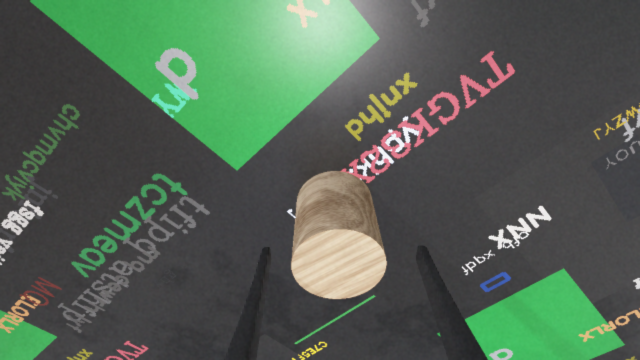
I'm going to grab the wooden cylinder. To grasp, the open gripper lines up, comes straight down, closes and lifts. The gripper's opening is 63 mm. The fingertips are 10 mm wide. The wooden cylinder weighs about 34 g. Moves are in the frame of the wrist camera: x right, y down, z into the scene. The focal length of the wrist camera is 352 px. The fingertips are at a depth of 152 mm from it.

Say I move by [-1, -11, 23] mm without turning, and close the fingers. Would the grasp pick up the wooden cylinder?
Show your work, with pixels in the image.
Open fingertips: [275, 222] and [402, 220]
Their height above the table: 15 mm
Way in: clear.
The fingers overlap it by 31 mm from their tips.
Width at the pads: 39 mm
Once gripped, the pads press on it head-on.
Weight: about 34 g
Center of mass: [336, 231], 1 mm horizontally from the middle of where it's gripped
The pads can hold that.
Answer: Yes.

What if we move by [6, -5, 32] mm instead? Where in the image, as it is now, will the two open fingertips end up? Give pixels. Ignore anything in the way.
[290, 231] and [411, 230]

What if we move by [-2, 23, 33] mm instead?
[276, 283] and [395, 282]
